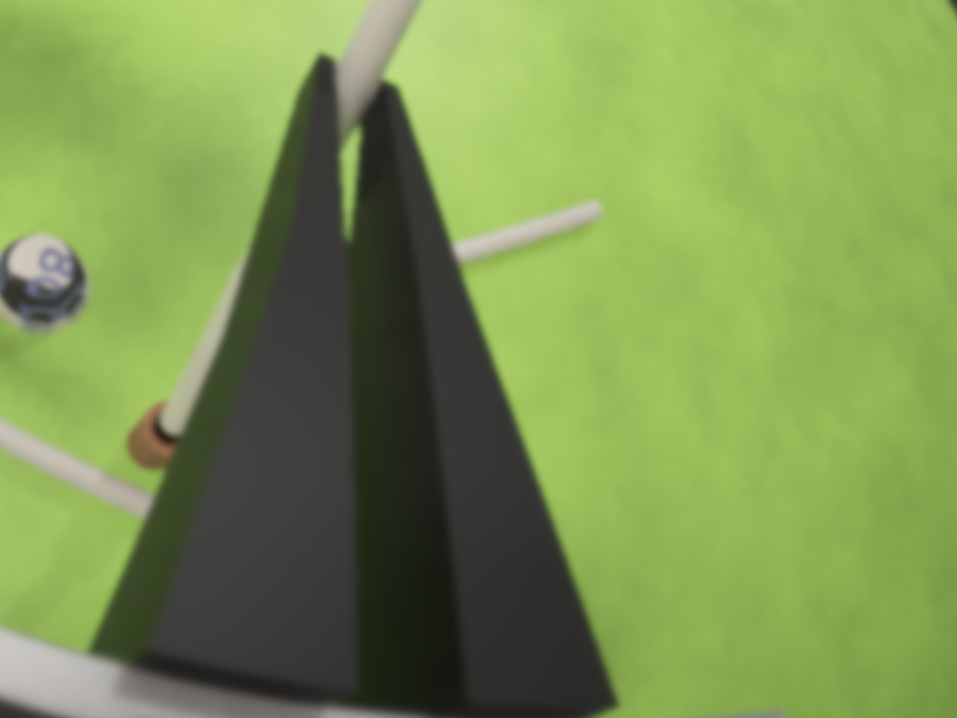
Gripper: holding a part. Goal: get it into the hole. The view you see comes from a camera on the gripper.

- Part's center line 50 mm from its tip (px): [239, 304]
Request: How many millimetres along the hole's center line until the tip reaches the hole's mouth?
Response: Can't tell exactly when looking along the axis: about 0 to 18 mm. A look from the side would help.
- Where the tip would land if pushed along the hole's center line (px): [174, 423]
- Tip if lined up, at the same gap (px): [173, 426]
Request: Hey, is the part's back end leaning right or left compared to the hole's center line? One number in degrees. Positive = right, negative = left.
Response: 5
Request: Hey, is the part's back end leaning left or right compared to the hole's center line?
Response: Right
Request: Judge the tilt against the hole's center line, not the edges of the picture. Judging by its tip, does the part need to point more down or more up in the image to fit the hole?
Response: up
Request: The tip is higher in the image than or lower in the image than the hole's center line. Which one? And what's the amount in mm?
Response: Higher, 1.3 mm
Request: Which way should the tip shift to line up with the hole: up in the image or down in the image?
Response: Down
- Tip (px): [175, 421]
